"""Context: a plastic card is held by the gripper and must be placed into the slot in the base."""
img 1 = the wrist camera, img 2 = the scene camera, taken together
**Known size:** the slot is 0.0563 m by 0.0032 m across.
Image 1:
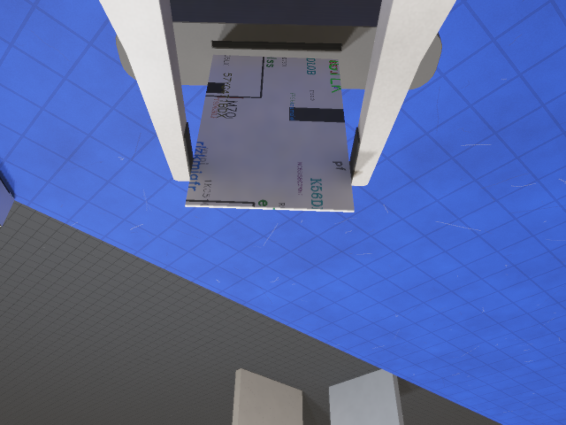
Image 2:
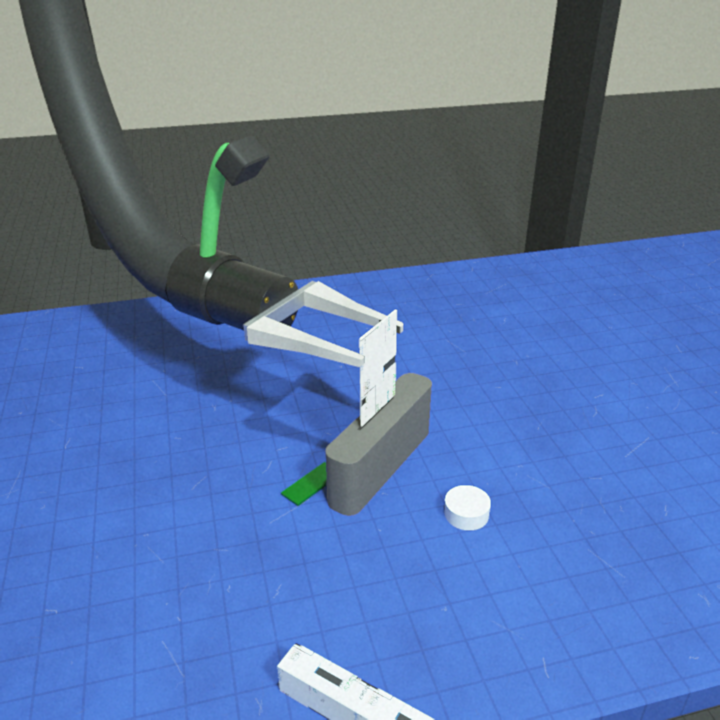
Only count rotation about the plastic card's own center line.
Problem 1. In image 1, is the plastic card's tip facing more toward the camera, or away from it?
away
